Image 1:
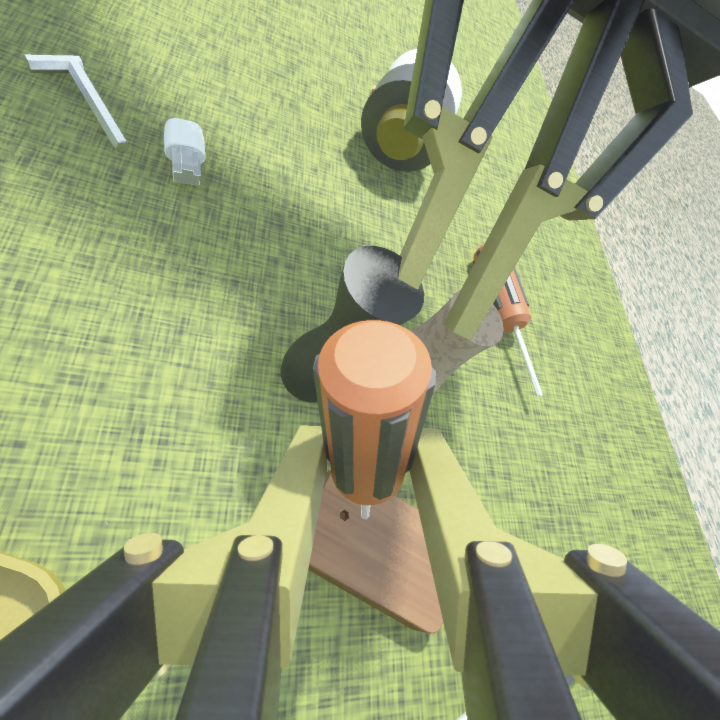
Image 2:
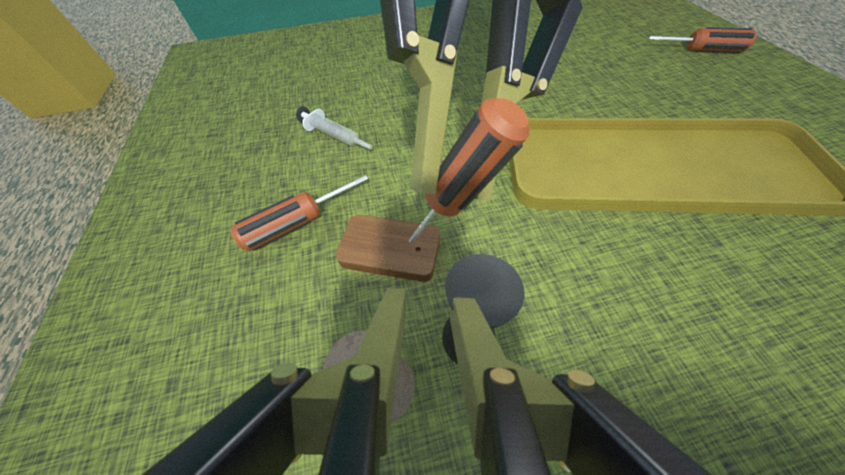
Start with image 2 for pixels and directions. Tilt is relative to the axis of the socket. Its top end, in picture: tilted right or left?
right

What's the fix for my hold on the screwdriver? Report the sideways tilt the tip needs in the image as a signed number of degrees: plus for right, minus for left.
24°

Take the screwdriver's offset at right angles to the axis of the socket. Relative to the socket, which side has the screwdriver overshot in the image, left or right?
Left

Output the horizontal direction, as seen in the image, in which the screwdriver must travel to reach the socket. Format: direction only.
right

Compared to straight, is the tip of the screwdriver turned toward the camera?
No

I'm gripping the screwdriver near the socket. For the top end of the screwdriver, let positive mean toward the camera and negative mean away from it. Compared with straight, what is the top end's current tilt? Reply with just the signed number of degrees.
6

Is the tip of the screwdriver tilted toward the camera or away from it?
away
